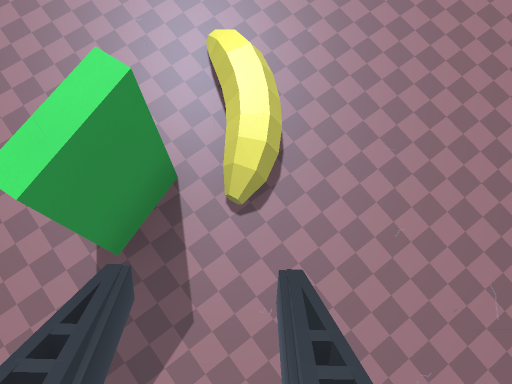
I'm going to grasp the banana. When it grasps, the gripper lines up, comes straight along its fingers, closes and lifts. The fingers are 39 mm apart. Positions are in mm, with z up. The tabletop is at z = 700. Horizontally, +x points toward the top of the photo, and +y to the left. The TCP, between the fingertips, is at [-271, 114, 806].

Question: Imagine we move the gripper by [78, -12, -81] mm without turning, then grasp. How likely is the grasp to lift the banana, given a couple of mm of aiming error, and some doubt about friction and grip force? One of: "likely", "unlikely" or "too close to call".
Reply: too close to call

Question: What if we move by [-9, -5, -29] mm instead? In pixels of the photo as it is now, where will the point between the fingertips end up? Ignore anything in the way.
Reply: [226, 320]

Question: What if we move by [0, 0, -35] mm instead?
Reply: [213, 293]

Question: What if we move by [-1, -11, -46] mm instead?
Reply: [245, 298]

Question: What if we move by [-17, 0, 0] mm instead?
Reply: [203, 350]

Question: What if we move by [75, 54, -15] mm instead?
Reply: [64, 72]

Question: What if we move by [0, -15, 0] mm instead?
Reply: [261, 284]

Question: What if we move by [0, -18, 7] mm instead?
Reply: [274, 281]
